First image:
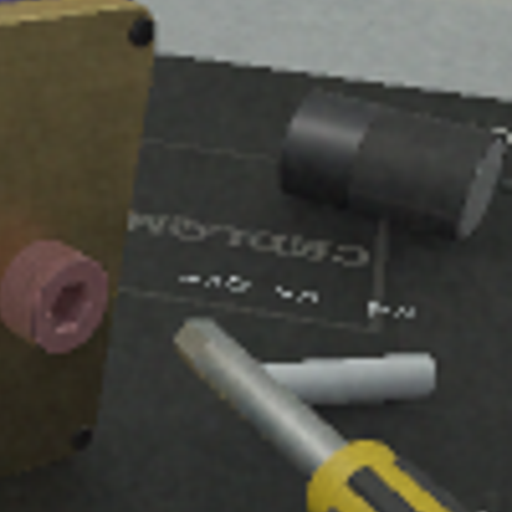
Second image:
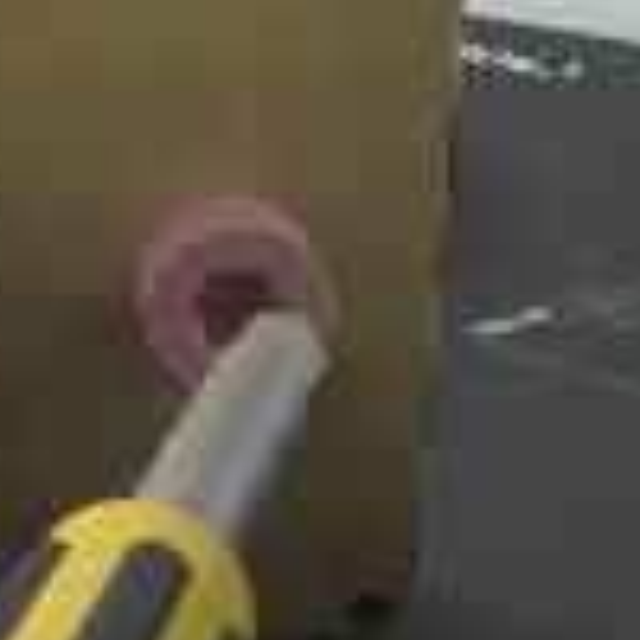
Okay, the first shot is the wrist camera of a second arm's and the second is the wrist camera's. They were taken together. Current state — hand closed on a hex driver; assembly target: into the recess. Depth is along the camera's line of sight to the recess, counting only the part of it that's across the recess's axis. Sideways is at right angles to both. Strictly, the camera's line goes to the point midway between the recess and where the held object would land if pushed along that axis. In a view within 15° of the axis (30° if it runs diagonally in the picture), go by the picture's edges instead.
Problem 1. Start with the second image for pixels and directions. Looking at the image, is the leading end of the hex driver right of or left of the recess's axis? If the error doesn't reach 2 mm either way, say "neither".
Right
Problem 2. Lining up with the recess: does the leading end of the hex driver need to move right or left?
Left
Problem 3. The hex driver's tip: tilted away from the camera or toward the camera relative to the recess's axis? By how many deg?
Away, 6.4°
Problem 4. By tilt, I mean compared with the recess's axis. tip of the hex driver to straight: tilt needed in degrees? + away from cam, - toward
-6.4°
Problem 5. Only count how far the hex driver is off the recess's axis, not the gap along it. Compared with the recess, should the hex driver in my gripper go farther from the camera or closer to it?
It should go farther from the camera.
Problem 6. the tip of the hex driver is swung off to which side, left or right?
right
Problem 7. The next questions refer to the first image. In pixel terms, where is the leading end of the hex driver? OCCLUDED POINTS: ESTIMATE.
(193, 337)
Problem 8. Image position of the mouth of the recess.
(71, 307)
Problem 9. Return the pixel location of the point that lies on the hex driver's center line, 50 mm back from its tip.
(327, 462)
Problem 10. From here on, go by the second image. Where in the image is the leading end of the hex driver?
(279, 352)
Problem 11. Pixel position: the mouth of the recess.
(238, 315)
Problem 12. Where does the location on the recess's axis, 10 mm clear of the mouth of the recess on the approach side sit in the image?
(247, 345)
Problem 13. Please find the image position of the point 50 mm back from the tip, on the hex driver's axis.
(162, 565)
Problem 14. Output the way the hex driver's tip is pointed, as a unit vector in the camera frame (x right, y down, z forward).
[0.28, -0.40, 0.87]
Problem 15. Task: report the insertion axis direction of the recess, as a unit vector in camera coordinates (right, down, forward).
[0.00, -0.42, 0.91]
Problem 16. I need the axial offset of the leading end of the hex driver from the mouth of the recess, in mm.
35.0 mm
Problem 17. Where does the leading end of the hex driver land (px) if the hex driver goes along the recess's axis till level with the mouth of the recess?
(240, 247)
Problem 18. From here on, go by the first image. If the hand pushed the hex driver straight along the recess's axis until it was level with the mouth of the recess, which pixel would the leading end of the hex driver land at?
(76, 272)
